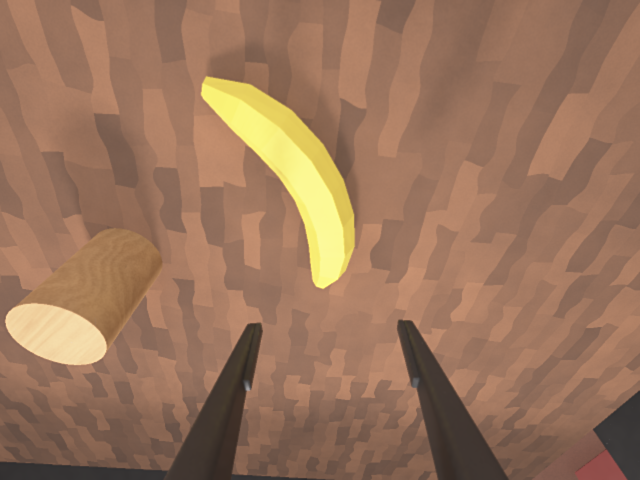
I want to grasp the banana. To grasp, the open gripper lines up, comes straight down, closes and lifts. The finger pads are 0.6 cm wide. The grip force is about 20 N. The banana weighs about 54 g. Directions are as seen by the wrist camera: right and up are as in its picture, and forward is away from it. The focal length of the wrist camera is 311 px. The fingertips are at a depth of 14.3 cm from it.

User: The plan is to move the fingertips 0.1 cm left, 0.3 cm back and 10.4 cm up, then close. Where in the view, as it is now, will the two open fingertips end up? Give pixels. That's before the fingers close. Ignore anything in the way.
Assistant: (258, 98) and (395, 93)

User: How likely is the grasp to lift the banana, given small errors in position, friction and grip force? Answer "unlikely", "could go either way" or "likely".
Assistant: unlikely

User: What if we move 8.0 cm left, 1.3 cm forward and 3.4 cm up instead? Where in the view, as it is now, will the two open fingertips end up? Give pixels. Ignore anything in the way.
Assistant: (108, 251) and (230, 247)

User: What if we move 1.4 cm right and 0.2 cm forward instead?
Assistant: (292, 325) and (425, 322)

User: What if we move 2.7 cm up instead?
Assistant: (262, 266) and (397, 263)

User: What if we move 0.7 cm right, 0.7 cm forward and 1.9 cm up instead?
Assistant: (278, 282) and (407, 279)
